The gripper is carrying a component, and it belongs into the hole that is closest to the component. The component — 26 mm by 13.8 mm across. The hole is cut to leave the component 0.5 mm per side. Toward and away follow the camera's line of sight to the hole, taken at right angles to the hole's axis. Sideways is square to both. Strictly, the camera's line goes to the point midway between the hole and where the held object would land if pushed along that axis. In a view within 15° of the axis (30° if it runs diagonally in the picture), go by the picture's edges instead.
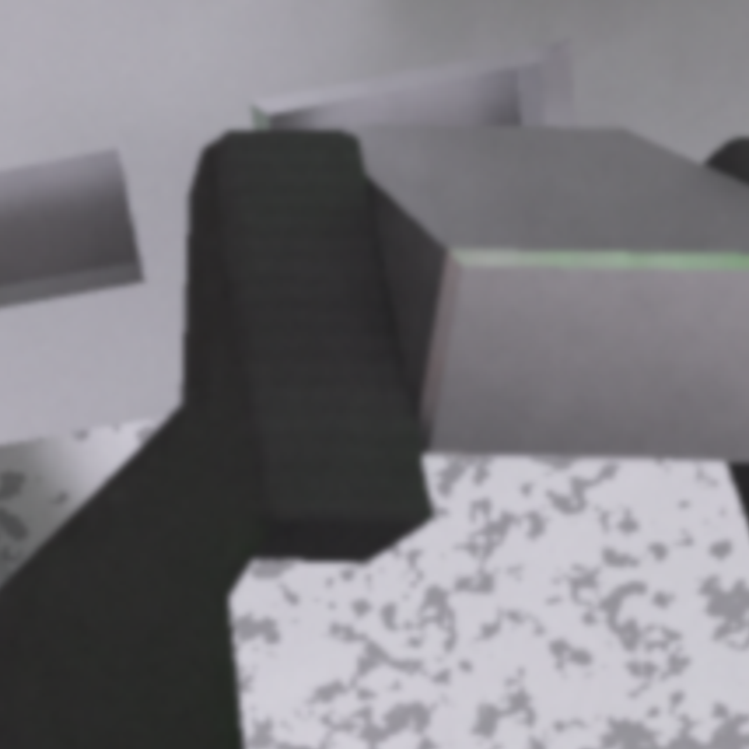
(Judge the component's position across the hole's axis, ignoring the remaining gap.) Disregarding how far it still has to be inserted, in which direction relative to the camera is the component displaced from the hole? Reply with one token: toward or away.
toward
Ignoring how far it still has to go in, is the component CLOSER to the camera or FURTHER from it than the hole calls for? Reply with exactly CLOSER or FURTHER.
CLOSER
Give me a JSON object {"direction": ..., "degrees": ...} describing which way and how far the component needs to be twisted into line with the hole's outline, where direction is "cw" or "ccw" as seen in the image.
{"direction": "ccw", "degrees": 12}
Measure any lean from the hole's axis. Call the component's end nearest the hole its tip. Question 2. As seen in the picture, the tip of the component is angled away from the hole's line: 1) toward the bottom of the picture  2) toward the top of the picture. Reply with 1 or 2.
2
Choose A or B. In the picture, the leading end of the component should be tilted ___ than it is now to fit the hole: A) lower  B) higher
A
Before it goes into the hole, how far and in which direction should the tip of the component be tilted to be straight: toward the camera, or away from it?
3° away from the camera
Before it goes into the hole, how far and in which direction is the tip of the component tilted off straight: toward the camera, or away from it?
3° toward the camera
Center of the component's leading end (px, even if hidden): [451, 200]
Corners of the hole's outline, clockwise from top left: [272, 117], [550, 64], [560, 209], [291, 257]
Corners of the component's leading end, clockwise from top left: [318, 129], [608, 133], [579, 268], [302, 264]
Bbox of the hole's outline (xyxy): [272, 64, 560, 257]
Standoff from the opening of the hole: 13.2 mm
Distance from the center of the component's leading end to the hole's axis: 1.9 mm
